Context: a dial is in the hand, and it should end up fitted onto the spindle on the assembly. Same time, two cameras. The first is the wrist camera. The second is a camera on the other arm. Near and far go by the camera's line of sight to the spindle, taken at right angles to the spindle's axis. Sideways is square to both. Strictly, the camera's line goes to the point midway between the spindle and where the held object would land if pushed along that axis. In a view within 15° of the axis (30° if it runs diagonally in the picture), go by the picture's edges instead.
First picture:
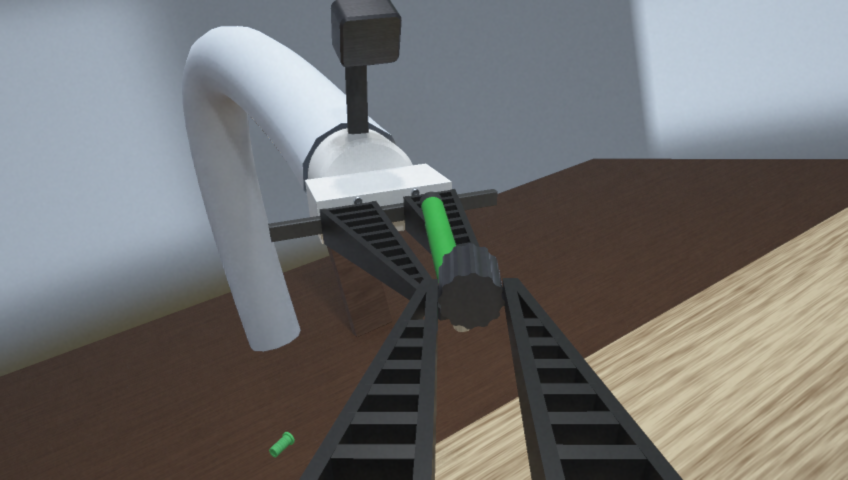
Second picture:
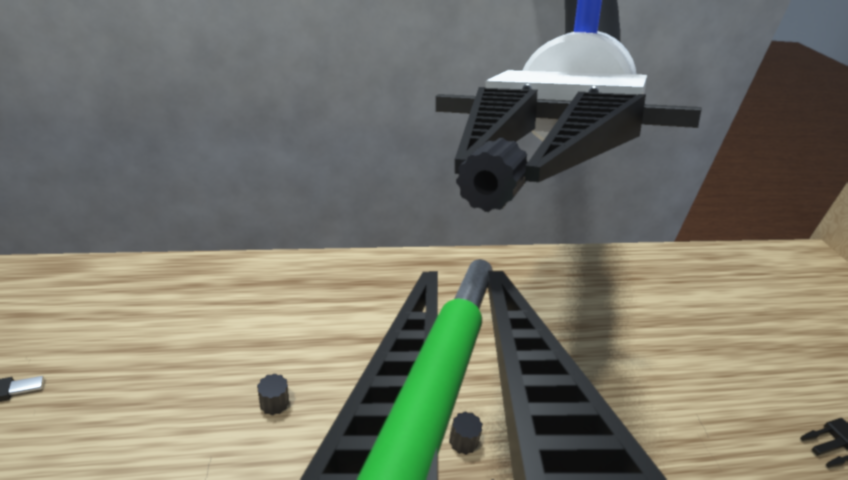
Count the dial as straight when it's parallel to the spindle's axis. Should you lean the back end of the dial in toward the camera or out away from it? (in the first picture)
away
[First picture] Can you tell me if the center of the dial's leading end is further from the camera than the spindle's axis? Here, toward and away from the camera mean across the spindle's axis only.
No
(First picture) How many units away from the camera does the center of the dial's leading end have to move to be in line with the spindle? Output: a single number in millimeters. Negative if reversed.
27
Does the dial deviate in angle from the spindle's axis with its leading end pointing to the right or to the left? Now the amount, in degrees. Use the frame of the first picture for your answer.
Right, 7 degrees
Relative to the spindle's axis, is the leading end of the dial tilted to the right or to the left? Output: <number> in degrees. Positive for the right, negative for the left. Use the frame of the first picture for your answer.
7
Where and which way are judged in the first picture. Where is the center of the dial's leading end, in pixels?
(468, 270)
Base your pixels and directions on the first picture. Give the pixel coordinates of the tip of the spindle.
(463, 324)
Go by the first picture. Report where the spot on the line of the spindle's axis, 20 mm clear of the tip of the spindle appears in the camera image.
(473, 360)
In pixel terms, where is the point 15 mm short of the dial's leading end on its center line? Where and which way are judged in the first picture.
(470, 293)
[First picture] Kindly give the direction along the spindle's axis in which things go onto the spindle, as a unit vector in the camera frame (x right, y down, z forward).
[-0.10, -0.47, 0.88]
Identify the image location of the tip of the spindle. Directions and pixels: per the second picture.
(481, 269)
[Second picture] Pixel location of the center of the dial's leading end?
(485, 182)
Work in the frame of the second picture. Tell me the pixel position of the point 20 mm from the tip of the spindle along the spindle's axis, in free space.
(490, 246)
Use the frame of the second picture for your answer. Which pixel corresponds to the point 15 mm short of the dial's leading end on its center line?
(498, 170)
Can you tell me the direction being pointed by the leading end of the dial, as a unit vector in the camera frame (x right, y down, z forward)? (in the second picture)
[-0.39, 0.38, -0.84]
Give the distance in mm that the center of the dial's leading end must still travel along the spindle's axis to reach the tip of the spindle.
7 mm
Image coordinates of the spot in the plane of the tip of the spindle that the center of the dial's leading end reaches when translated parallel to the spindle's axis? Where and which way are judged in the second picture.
(482, 188)
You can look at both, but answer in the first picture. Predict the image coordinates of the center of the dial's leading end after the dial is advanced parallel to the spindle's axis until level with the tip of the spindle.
(465, 260)
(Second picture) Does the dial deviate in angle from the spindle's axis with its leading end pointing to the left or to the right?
Left
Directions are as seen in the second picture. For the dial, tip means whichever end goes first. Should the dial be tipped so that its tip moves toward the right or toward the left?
Its tip should move toward the right.
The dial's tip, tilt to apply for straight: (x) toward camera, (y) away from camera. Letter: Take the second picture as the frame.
x
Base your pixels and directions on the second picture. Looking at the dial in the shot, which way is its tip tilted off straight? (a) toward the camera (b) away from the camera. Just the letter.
b
